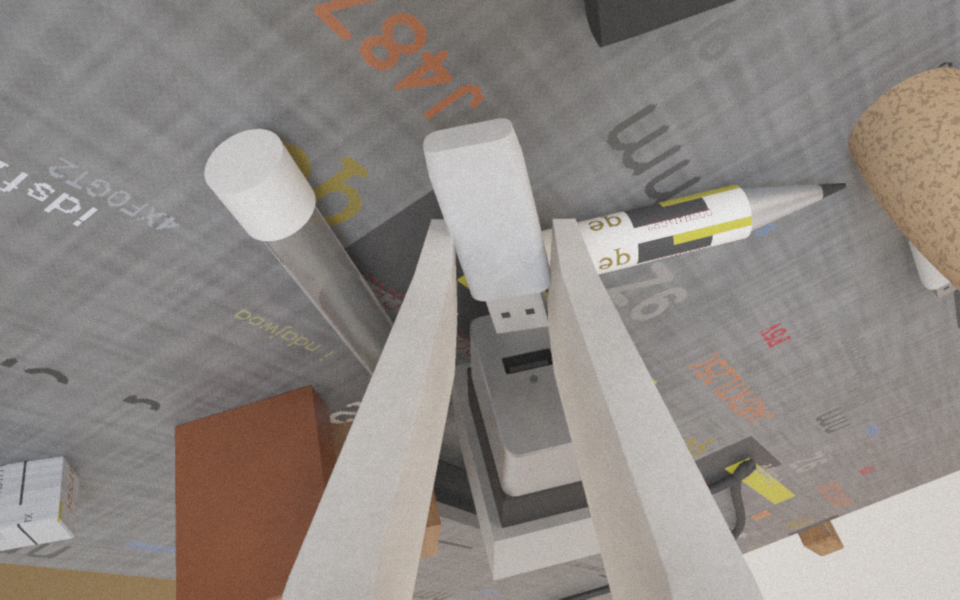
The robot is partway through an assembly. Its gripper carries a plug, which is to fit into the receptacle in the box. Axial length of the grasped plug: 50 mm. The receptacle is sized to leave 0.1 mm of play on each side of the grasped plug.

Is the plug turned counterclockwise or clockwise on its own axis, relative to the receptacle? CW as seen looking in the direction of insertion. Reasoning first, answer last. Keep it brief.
Across its tip, its midline runs from [496, 326] to [549, 319]
Matched to the receptacle, that would run from [497, 331] to [548, 314]
So it's rolled about 14° clockwise
Answer: Clockwise
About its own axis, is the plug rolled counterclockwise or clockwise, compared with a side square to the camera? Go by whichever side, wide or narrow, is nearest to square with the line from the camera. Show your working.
Across its tip, its midline runs from [496, 326] to [549, 319]
Square to the camera, that would run from [497, 330] to [549, 315]
So it's rolled about 11° clockwise
Answer: Clockwise
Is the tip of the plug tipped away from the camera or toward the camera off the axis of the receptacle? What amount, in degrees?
Toward, 8°
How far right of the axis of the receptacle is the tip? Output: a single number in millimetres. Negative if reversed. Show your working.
Tip at [523, 322], receptacle at [528, 361]
Gap along the axis ≈ 18.0 mm
Pushed straight in, it lands at [519, 363]
Its miss has a component of 7.9 px left
Scale that way ≈ 4.15 px/mm
Offset = 7.9 / 4.15 = 1.9 mm
Answer: -1.9
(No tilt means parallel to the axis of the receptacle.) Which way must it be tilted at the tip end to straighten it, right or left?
left
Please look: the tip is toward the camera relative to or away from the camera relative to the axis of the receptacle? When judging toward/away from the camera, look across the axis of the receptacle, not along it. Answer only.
Toward
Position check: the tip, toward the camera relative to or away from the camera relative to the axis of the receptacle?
Toward
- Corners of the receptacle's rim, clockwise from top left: [501, 358], [549, 347], [555, 364], [506, 374]
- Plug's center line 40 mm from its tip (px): [480, 180]
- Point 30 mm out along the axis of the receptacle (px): [534, 288]
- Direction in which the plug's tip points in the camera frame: [0.24, 0.68, 0.70]
